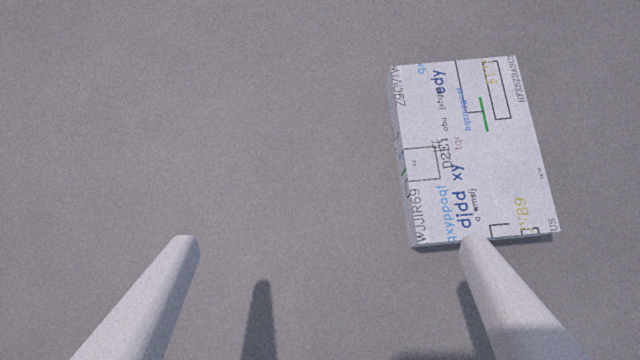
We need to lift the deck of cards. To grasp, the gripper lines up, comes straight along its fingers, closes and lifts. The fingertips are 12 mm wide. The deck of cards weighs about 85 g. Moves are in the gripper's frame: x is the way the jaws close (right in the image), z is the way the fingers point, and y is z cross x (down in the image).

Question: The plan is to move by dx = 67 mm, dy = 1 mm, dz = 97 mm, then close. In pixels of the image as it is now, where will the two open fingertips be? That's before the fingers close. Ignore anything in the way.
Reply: [375, 117] and [533, 116]

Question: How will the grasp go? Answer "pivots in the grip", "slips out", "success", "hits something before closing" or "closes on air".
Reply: success

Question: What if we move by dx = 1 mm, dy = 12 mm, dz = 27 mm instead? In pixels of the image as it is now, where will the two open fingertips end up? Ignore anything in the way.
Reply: [226, 219] and [435, 219]

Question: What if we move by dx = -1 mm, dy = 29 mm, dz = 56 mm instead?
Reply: [240, 207] and [411, 206]

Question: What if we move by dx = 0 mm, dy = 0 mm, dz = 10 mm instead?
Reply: [206, 225] and [451, 225]

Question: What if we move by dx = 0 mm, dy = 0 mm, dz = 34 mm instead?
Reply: [223, 185] and [434, 184]
